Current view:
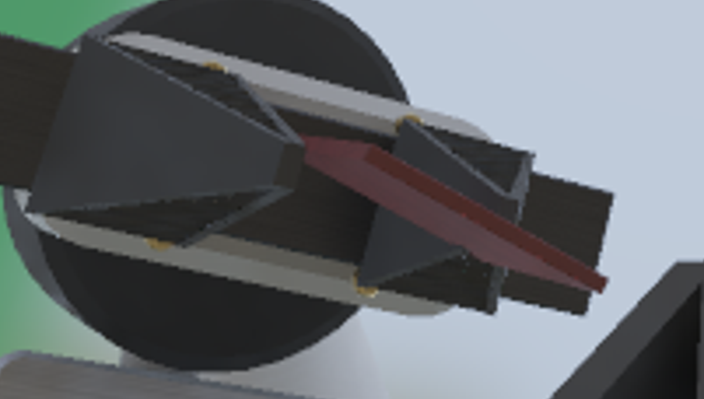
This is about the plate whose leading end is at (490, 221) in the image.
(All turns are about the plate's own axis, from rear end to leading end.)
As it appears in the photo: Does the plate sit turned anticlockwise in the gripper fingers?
no
